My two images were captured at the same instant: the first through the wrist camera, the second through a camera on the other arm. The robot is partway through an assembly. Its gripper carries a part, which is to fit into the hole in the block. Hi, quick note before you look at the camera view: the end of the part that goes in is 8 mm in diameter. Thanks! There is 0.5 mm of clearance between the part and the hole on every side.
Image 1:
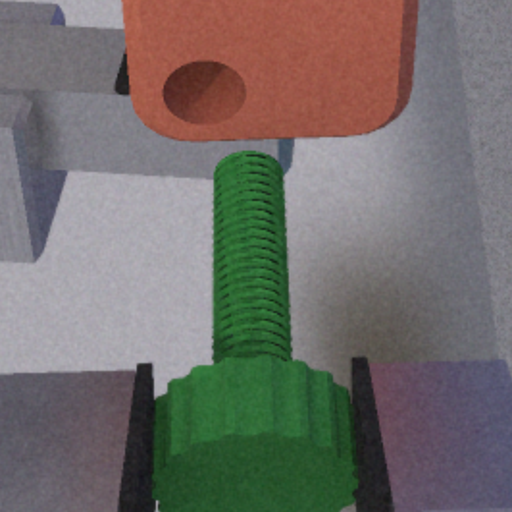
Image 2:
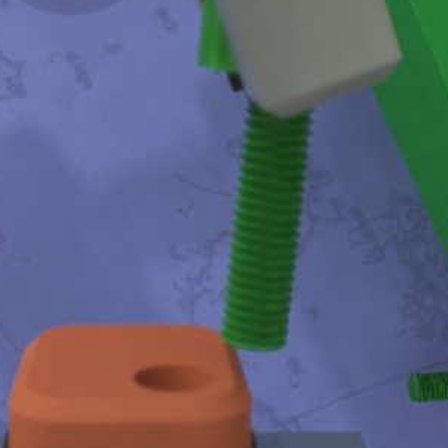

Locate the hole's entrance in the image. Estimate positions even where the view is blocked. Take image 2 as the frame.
(173, 377)
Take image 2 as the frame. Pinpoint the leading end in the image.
(252, 341)
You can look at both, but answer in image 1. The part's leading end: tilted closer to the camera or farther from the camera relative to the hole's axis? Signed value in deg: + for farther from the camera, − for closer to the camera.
-4.8
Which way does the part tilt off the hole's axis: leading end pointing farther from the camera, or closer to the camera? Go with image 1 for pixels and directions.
Closer
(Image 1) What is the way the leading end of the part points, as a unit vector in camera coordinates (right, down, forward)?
[-0.04, -0.70, 0.72]
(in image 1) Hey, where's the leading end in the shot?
(248, 172)
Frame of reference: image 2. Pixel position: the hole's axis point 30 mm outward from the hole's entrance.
(176, 107)
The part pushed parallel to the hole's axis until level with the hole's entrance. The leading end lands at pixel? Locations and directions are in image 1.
(247, 155)
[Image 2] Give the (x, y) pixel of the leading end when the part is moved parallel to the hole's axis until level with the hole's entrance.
(252, 364)
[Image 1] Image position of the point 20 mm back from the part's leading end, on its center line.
(251, 320)
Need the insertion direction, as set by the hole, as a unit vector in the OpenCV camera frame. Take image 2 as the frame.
[-0.01, 0.98, 0.19]
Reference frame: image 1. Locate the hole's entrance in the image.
(204, 93)
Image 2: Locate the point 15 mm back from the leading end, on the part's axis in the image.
(267, 214)
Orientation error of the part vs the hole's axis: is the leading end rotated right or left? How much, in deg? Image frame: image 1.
0.9° right
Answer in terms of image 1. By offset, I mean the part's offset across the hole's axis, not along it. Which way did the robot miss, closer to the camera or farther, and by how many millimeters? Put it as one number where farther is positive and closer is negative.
+9.3 mm
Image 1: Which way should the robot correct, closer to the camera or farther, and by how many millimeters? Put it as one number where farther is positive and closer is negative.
-9.3 mm
